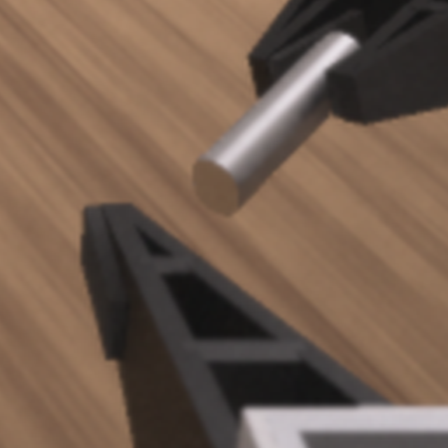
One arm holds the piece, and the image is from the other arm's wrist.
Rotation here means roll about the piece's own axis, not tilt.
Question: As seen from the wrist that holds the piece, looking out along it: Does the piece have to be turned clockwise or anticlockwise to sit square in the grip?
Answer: Clockwise
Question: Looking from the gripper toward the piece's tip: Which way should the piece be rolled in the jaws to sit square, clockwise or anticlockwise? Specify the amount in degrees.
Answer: 18 degrees clockwise
